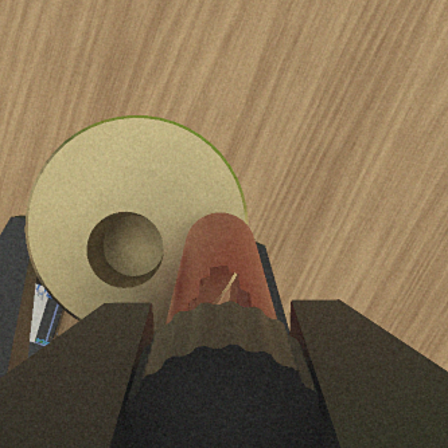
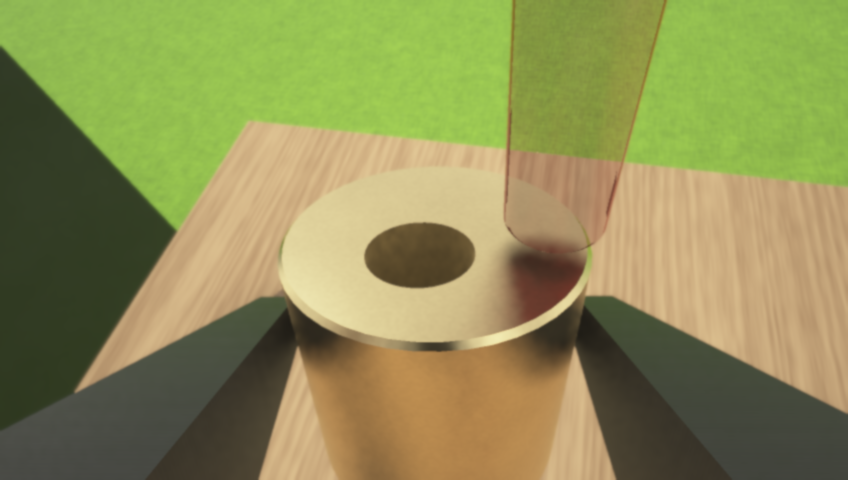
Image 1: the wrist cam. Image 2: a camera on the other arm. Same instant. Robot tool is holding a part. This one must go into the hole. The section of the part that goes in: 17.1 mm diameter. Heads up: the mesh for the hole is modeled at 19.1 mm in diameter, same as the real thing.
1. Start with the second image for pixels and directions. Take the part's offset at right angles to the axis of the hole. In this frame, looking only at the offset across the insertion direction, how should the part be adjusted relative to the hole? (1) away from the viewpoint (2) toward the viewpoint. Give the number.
2
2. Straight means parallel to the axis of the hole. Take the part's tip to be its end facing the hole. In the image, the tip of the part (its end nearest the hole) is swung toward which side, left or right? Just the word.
right
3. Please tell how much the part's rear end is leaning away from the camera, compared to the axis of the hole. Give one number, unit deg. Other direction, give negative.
-12.0
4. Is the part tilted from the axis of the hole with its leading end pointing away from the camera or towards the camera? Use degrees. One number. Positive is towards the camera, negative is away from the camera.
-12.0
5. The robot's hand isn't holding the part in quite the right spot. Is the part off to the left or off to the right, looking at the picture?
It's off to the right.
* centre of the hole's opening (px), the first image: (125, 249)
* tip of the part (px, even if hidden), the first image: (220, 246)
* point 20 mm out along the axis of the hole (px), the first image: (119, 252)
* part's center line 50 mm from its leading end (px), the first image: (221, 312)
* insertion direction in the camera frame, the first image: [-0.05, 0.02, 1.00]
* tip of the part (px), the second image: (553, 219)
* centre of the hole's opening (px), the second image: (419, 252)
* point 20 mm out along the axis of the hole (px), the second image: (414, 142)
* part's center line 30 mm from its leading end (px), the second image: (579, 47)
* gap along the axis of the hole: 4 mm
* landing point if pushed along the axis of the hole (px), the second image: (550, 237)
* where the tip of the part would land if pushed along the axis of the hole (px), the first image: (218, 245)
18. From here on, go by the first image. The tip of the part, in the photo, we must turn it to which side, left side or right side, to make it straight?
left
